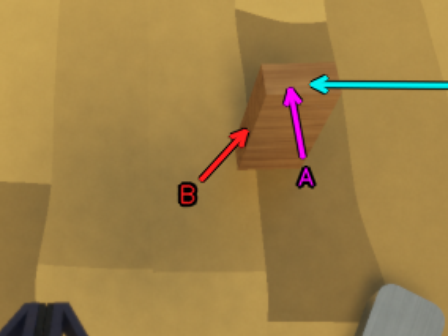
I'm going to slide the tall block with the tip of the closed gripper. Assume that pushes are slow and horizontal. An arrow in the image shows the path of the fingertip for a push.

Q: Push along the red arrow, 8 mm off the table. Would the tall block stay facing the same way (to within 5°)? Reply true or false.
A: false
